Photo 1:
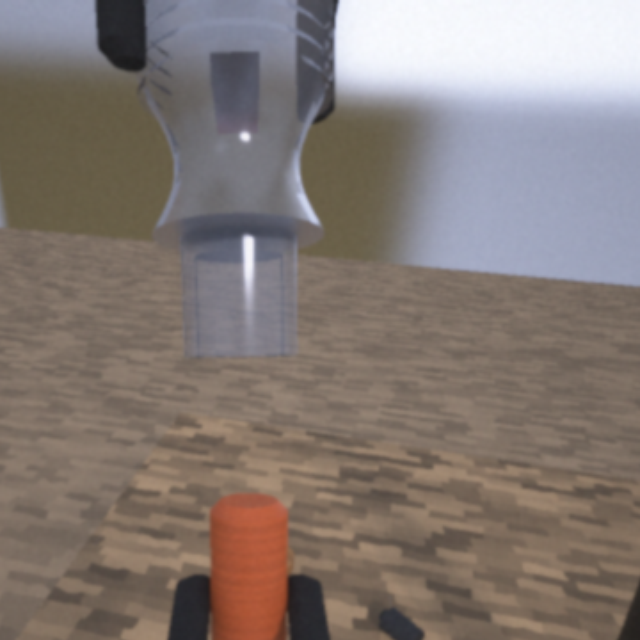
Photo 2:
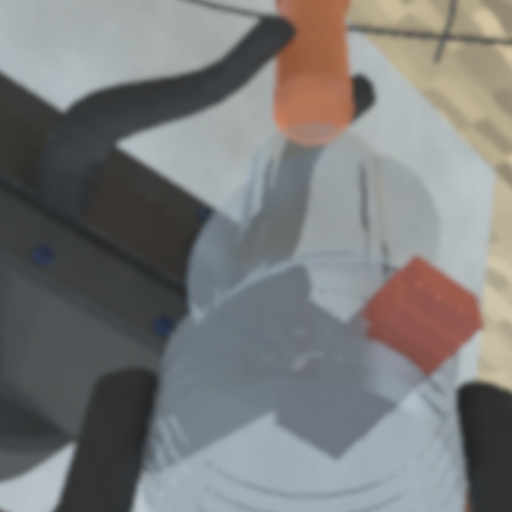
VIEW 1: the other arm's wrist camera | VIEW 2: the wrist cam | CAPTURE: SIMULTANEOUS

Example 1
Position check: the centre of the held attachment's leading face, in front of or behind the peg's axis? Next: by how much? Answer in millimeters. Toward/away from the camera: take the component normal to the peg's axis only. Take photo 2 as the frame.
2.8 mm in front

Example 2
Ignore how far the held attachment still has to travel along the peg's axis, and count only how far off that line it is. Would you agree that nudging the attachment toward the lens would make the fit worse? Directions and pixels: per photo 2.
Yes

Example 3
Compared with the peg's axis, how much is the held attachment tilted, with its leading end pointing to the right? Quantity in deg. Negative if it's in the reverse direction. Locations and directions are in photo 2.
+1
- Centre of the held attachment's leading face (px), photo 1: x=240, y=356
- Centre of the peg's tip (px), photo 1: x=248, y=500
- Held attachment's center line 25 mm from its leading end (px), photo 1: x=238, y=217
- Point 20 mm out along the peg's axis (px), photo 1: x=248, y=394
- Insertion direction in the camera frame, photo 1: [0.00, 0.99, 0.13]
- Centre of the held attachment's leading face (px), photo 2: x=315, y=181
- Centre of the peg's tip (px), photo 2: x=312, y=115
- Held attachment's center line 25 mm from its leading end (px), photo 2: x=311, y=283
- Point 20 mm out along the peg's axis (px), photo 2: x=313, y=173
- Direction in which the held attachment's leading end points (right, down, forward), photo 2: [0.02, -0.45, 0.89]
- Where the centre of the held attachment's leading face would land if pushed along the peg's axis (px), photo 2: x=314, y=101
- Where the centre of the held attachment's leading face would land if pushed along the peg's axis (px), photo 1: x=241, y=496
